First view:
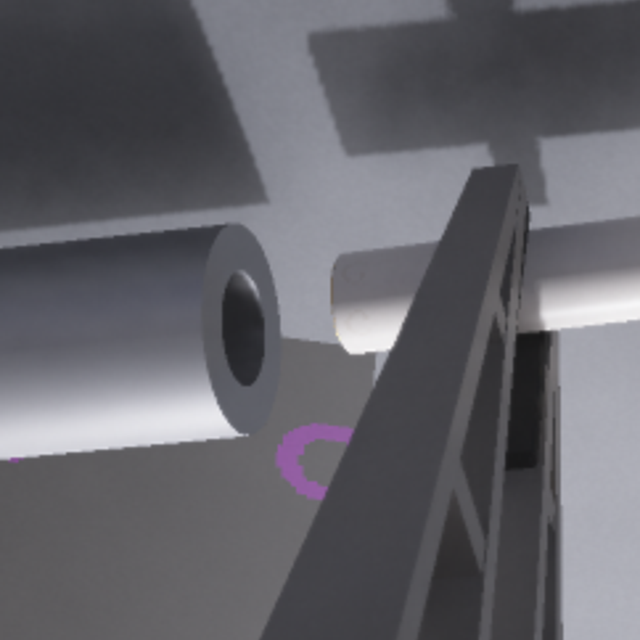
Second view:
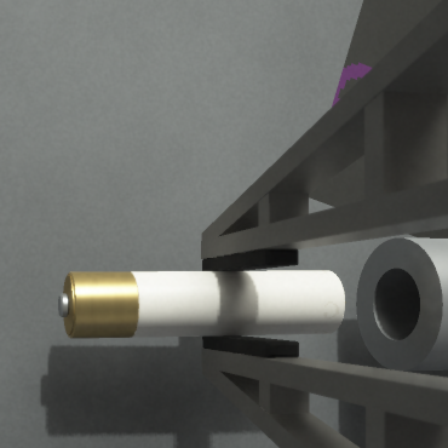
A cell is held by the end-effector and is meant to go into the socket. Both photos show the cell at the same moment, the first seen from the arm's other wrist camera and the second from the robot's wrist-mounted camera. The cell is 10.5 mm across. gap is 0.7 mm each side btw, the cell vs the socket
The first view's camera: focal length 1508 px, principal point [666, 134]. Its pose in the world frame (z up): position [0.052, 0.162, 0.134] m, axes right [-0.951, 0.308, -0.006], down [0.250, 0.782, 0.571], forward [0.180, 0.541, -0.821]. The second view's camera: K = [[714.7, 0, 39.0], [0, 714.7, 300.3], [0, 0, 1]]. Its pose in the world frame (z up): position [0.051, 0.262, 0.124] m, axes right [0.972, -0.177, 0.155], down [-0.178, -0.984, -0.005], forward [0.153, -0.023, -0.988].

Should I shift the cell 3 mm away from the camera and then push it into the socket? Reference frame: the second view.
No. That move goes the wrong way. Move the cell 3 mm toward the camera. Then guide it straight in.

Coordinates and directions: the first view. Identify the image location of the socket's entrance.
[244, 328]

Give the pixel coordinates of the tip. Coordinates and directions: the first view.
[344, 303]

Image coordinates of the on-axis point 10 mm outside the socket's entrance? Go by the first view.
[338, 318]

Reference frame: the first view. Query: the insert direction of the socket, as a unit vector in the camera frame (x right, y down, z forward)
[-0.99, 0.11, 0.08]

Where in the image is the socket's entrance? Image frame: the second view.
[395, 304]

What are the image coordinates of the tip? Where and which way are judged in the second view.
[329, 302]

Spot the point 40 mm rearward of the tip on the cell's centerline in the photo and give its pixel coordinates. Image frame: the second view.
[92, 305]

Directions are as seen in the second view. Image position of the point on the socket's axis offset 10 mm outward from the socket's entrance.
[339, 304]

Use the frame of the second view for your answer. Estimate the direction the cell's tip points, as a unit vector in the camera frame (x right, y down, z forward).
[0.99, -0.01, 0.13]

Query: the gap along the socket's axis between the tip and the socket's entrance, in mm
10 mm

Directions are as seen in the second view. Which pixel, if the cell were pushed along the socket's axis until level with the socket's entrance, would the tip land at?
[384, 302]

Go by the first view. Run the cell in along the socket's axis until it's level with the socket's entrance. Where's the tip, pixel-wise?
[251, 313]
